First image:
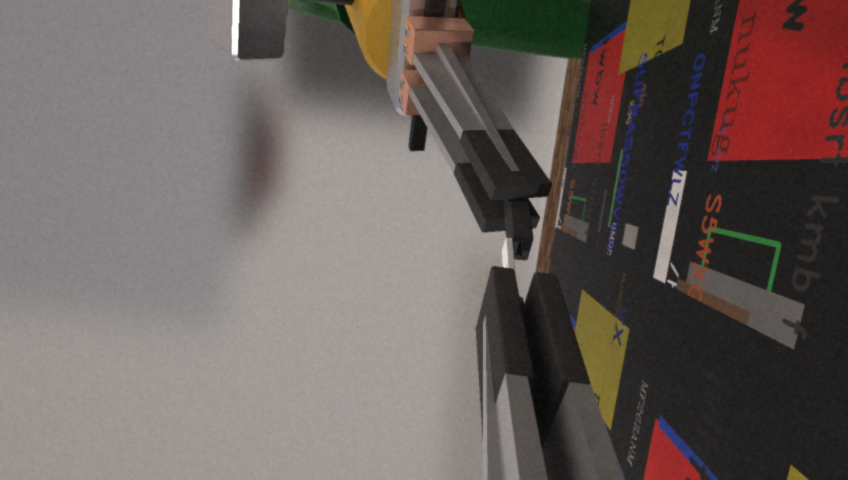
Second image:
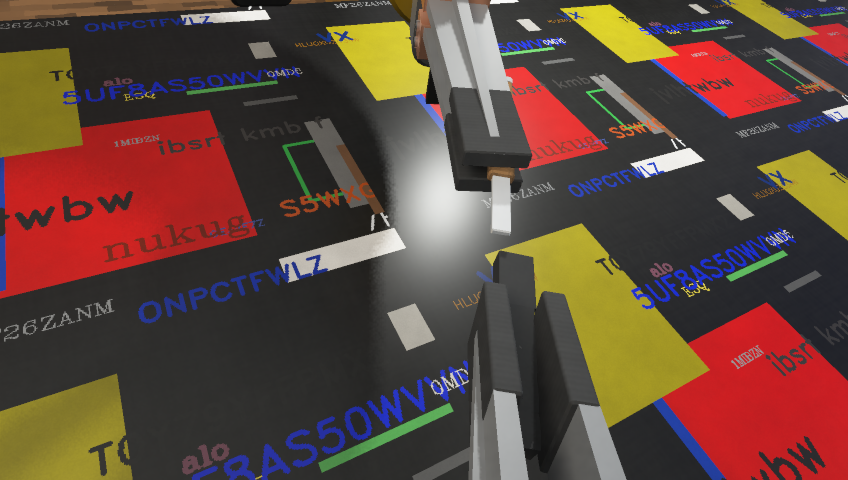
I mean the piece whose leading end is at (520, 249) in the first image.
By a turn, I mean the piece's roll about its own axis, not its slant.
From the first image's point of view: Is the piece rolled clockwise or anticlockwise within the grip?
anticlockwise
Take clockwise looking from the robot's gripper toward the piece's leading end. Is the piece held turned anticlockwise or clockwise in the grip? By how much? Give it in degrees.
3.2 degrees clockwise
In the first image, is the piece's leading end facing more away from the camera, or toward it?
toward
